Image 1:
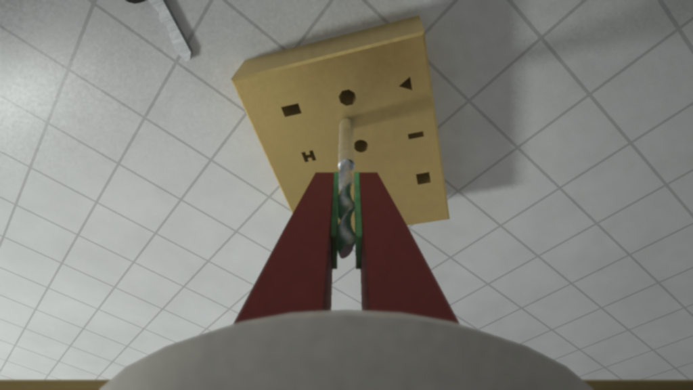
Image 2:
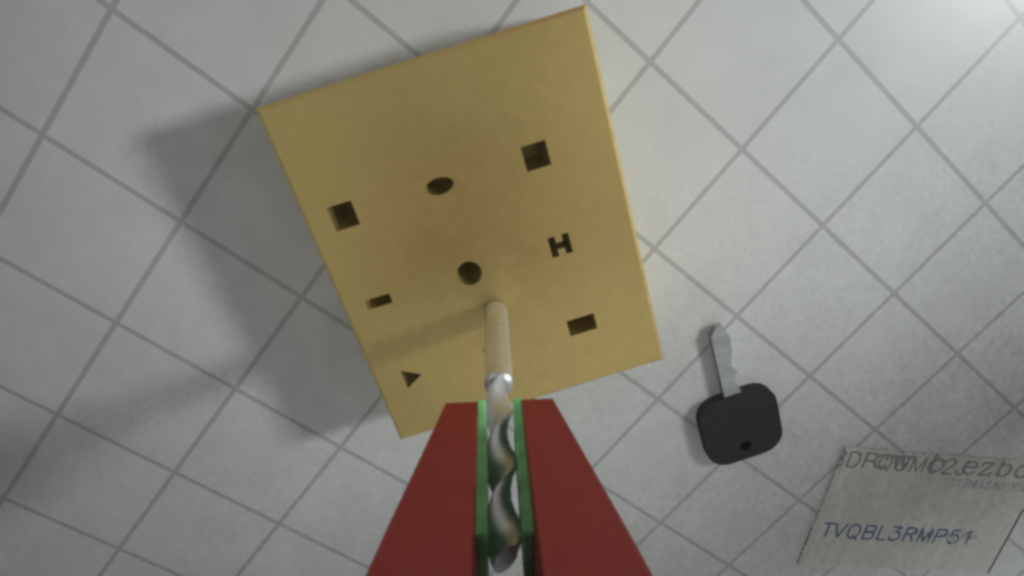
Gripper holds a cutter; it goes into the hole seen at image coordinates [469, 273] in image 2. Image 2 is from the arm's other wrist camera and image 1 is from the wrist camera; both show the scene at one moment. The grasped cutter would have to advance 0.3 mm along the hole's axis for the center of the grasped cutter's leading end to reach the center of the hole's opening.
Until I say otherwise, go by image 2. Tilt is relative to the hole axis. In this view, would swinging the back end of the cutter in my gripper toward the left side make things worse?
Yes

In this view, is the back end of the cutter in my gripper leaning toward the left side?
Yes

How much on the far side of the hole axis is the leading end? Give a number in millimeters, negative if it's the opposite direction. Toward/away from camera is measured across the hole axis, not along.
11.1

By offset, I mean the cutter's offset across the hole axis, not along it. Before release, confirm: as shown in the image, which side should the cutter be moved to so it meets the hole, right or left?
Left

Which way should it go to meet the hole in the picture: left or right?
Left

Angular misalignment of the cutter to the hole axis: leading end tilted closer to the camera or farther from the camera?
closer
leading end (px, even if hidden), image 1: (346, 124)
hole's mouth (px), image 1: (360, 146)
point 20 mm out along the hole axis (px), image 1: (359, 172)
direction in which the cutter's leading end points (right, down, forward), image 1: [0.00, -0.57, 0.82]
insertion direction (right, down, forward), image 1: [0.06, -0.62, 0.78]
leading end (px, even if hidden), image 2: (495, 311)
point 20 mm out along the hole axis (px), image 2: (472, 302)
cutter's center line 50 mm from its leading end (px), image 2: (500, 433)
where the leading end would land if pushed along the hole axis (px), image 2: (495, 310)
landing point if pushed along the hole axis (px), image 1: (346, 124)
